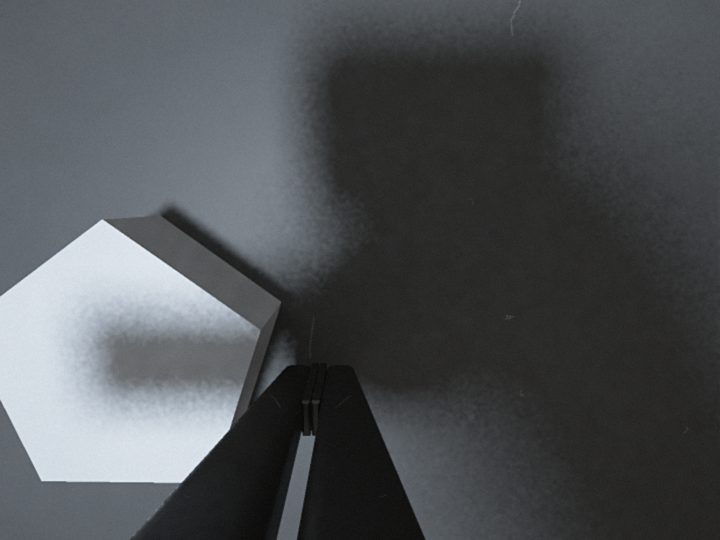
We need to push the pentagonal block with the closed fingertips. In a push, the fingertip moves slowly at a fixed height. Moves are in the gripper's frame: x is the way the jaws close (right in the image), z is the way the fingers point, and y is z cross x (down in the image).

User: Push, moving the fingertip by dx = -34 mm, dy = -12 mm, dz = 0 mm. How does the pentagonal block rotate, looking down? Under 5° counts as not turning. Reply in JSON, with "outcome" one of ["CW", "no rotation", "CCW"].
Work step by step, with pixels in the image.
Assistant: The push goes from [319, 377] to [194, 335].
In the image, it goes mostly left.
The center of mass is at [145, 352]. Projected to the push's height, it's at [156, 344].
The push's line passes above the center of mass.
Pushing left, above the center of mass, turns it counterclockwise.
Answer: {"outcome": "CCW"}
